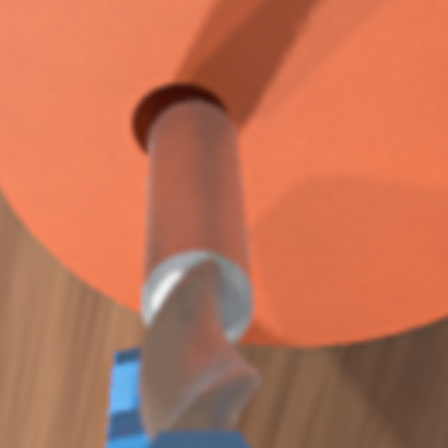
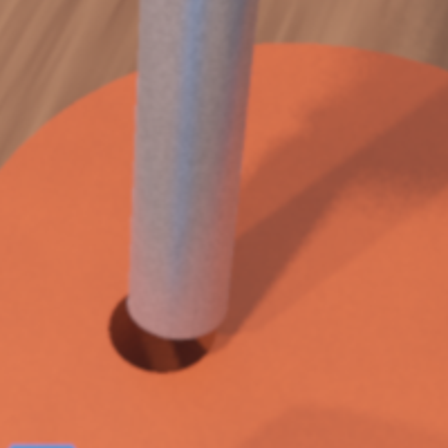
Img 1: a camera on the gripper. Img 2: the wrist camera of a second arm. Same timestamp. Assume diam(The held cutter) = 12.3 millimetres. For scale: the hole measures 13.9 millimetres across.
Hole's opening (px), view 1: [180, 124]
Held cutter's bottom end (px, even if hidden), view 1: [193, 141]
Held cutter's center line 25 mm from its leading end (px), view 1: [195, 206]
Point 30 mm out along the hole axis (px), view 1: [178, 252]
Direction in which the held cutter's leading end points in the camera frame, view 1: [-0.01, -0.36, 0.93]
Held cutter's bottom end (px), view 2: [176, 312]
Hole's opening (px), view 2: [162, 327]
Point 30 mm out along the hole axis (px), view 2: [163, 175]
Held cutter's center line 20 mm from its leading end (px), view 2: [186, 183]
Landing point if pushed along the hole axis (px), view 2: [176, 330]
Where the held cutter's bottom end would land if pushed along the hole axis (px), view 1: [194, 125]
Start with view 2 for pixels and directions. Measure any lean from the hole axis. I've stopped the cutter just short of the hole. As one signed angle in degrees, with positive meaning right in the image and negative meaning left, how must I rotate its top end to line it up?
-2°
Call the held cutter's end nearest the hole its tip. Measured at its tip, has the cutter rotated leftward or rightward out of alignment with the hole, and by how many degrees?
Leftward, 2°
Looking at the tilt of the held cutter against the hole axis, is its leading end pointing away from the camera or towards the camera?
Towards
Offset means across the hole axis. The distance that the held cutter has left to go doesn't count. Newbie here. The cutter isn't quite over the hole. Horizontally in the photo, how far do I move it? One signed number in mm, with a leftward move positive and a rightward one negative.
+1.8 mm
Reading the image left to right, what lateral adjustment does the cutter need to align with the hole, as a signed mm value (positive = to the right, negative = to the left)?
-1.8 mm
